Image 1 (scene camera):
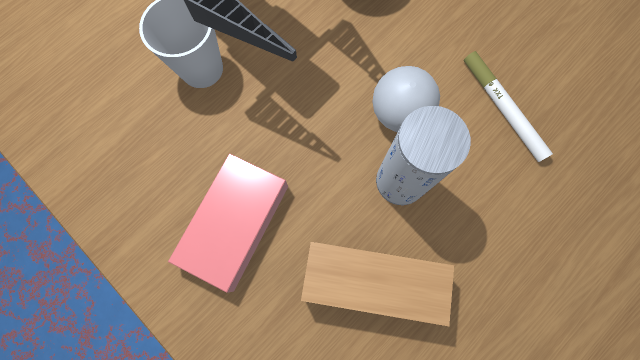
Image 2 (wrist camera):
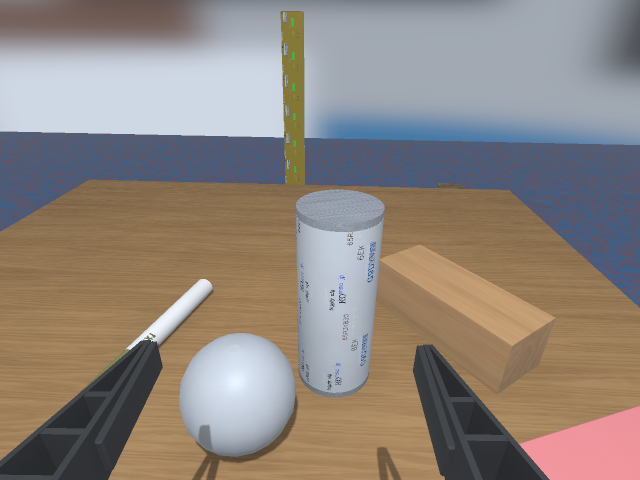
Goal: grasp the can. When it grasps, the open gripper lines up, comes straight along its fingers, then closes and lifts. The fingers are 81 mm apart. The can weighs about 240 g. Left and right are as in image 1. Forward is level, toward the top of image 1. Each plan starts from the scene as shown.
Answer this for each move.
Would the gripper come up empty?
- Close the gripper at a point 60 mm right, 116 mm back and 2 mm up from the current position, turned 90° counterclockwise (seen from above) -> Yes
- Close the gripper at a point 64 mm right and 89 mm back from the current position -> Yes
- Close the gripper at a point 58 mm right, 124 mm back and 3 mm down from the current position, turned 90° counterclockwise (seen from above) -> Yes
